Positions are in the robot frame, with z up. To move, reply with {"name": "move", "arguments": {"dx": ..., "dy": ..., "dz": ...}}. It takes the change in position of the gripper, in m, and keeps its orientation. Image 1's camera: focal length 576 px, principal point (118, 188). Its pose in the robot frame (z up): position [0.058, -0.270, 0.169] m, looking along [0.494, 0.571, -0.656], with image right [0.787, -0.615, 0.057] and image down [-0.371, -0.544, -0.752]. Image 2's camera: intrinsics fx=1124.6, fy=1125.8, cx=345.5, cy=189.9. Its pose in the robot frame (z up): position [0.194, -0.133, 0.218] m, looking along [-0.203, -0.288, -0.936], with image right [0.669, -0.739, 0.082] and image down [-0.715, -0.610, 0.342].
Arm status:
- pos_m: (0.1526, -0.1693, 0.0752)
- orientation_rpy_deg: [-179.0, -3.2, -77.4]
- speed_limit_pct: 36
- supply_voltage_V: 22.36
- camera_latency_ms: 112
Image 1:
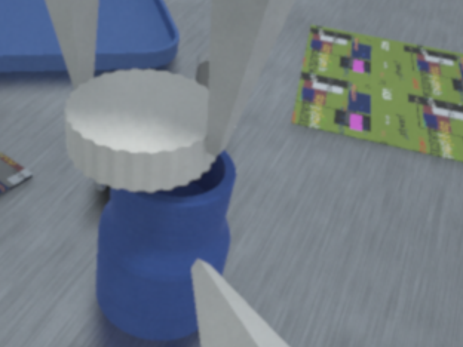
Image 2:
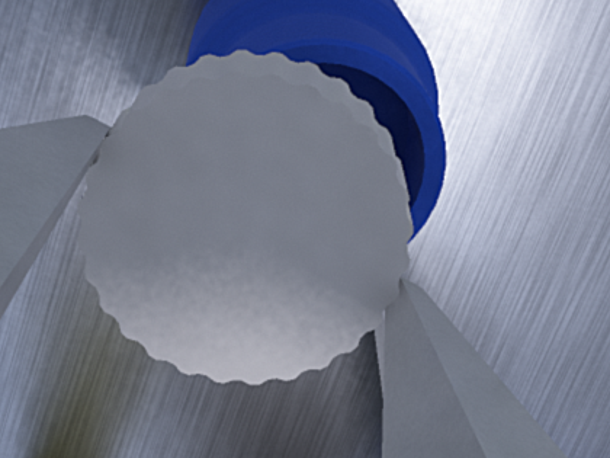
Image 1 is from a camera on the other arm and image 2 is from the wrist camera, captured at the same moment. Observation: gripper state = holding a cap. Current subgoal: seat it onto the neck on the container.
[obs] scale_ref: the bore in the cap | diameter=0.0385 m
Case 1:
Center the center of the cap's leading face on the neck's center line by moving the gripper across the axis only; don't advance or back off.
{"name": "move", "arguments": {"dx": 0.0091, "dy": -0.0058, "dz": 0.0000}}
